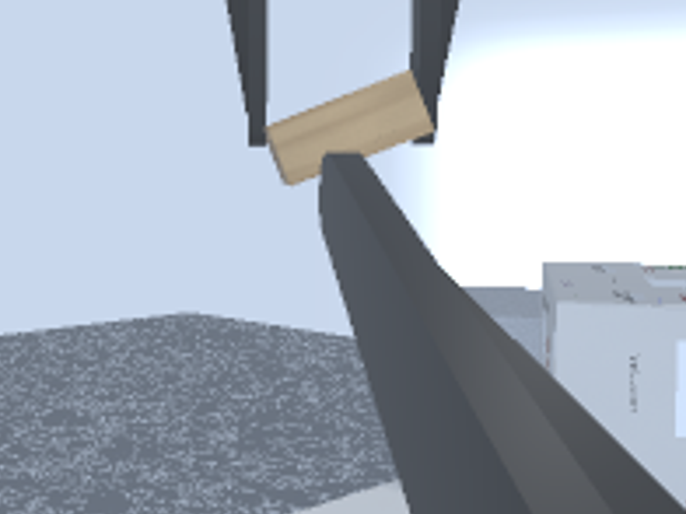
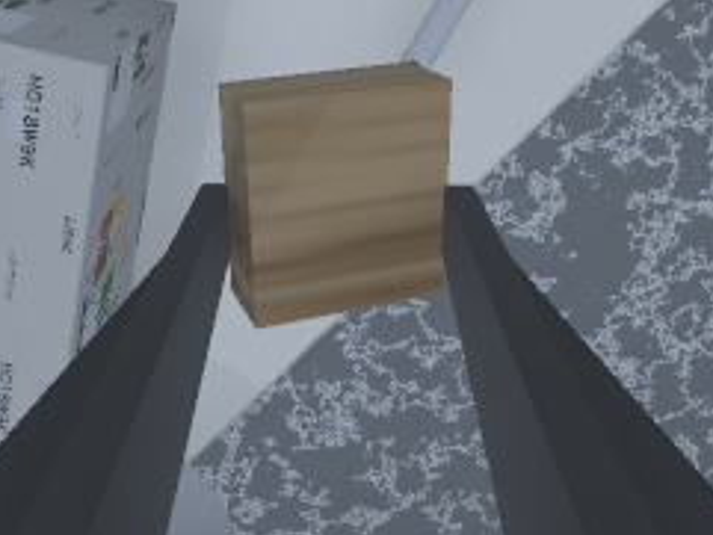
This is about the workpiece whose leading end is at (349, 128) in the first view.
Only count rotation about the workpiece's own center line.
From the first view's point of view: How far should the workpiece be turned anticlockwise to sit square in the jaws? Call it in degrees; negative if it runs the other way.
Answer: -22
